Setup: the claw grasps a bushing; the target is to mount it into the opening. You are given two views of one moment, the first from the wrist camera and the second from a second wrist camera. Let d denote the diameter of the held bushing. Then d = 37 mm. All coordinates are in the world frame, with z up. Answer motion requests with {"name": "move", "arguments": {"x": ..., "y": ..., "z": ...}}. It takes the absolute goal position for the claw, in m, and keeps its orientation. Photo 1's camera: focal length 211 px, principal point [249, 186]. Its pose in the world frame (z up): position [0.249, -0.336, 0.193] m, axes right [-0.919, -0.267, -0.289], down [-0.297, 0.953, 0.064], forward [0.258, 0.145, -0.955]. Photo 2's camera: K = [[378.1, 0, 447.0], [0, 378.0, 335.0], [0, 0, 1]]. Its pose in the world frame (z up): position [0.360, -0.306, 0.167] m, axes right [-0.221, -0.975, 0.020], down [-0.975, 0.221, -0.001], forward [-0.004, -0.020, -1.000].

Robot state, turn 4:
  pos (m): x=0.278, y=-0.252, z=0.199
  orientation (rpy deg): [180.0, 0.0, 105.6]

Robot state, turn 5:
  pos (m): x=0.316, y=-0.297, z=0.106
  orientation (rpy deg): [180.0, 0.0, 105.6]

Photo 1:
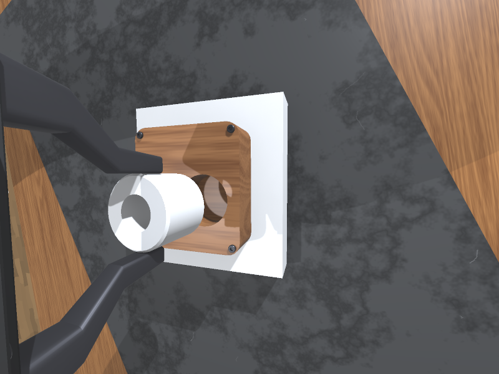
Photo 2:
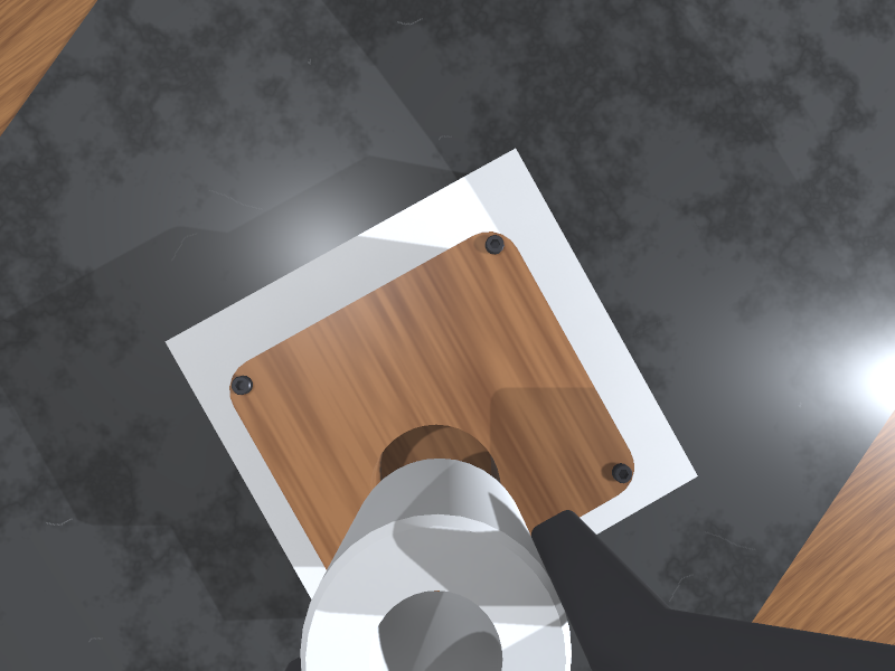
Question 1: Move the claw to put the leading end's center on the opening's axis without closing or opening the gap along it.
{"name": "move", "arguments": {"x": 0.316, "y": -0.296, "z": 0.106}}
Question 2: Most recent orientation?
[180.0, 0.0, 105.6]
